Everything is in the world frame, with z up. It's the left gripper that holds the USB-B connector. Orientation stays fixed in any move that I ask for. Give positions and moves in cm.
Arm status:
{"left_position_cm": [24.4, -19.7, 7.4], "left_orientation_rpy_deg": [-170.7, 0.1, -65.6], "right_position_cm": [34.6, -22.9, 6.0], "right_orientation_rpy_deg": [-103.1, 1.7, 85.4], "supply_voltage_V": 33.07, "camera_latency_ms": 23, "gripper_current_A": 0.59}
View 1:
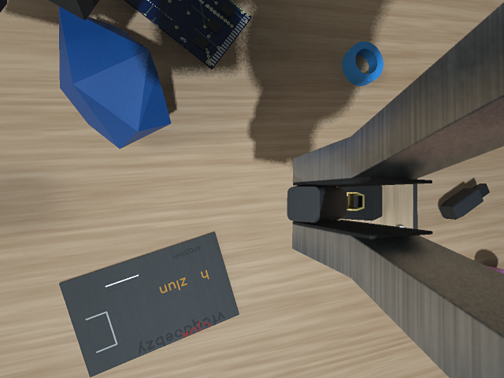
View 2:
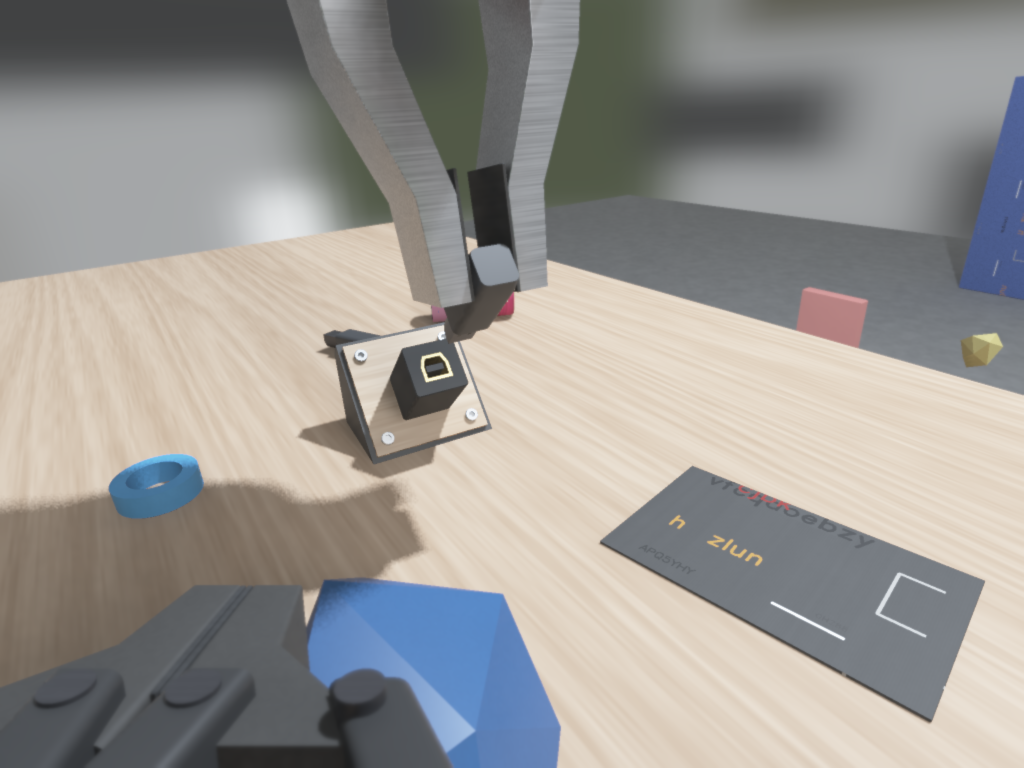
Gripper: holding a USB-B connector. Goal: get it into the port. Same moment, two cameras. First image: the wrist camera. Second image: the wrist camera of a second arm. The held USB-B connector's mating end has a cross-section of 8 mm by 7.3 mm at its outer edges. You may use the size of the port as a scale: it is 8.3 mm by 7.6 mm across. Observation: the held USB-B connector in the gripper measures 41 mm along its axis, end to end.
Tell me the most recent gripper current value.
0.59 A
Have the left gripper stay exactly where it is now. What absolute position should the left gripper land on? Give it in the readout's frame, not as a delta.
[24.4, -19.7, 7.4]
